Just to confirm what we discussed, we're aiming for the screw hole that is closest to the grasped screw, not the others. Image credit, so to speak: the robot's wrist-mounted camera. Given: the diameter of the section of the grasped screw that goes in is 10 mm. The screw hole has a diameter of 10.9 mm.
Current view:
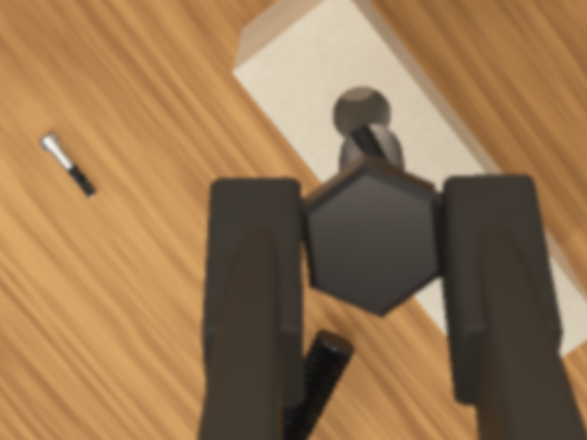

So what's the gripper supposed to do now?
Tilt the grasped screw's back end 3 degrees to the right and 5 degrees toward the bottom of the picture, pivoting on its leading end. Move the grasped screw 3.0 mm toward the bottom of the picture. Then slide it straight in.
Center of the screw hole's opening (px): (362, 115)
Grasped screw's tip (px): (371, 154)
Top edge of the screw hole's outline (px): (362, 86)
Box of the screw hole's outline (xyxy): [332, 86, 391, 144]
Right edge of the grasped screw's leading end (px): (402, 155)
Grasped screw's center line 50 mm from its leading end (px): (372, 220)
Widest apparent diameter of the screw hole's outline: 60 px
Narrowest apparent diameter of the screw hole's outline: 58 px
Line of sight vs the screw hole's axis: 13 degrees
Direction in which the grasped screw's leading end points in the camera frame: [0.07, -0.20, 0.98]
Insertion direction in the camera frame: [0.02, -0.29, 0.96]

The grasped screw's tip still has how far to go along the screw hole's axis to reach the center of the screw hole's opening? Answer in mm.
Can't tell exactly when looking along the axis: roughly 18 to 45 mm. A look from the side would help.
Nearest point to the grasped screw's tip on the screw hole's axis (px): (373, 173)
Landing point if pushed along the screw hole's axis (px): (360, 99)
